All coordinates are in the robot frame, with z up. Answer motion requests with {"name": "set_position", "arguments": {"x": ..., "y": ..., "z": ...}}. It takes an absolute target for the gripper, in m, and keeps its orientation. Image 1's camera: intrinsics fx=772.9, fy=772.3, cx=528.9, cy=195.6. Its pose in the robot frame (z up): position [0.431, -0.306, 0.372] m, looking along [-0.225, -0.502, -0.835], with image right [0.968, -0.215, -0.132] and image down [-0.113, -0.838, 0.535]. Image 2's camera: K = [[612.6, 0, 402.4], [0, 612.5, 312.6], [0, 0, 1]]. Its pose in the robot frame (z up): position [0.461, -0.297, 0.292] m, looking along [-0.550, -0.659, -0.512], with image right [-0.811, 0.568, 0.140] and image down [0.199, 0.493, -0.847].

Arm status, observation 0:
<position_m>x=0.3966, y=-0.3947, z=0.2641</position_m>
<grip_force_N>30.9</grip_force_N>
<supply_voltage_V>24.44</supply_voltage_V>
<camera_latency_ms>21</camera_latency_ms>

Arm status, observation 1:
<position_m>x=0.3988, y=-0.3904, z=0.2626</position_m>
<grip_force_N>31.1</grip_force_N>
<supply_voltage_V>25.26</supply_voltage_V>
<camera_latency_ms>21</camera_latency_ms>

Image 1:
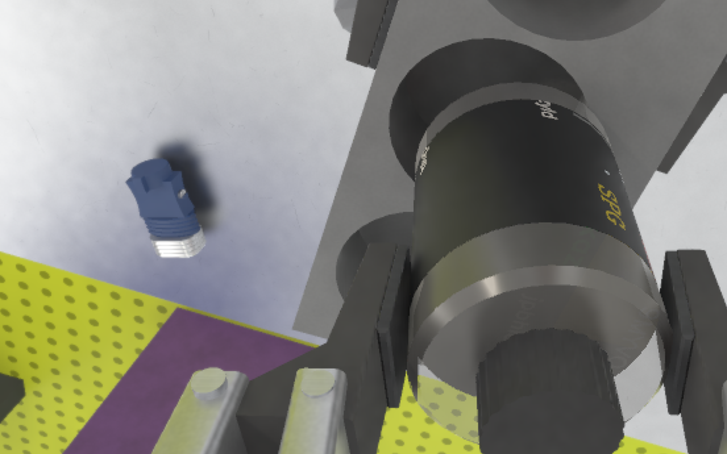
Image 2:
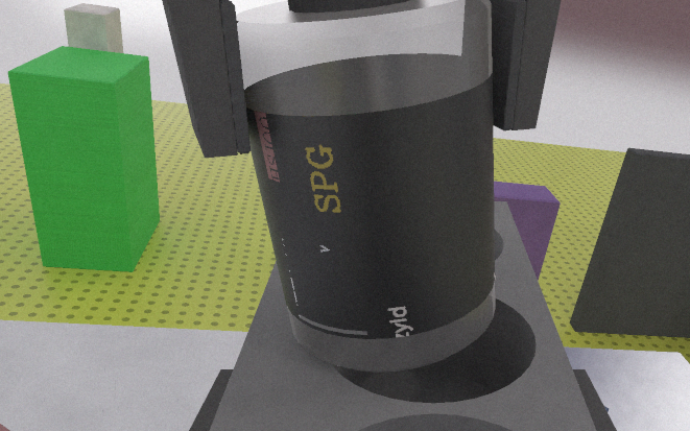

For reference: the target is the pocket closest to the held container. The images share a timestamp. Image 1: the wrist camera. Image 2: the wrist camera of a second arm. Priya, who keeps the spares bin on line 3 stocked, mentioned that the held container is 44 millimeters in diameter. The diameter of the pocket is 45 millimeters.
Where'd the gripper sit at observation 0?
x=0.3966, y=-0.3947, z=0.2641
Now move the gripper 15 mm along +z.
{"name": "set_position", "arguments": {"x": 0.3988, "y": -0.3904, "z": 0.2776}}
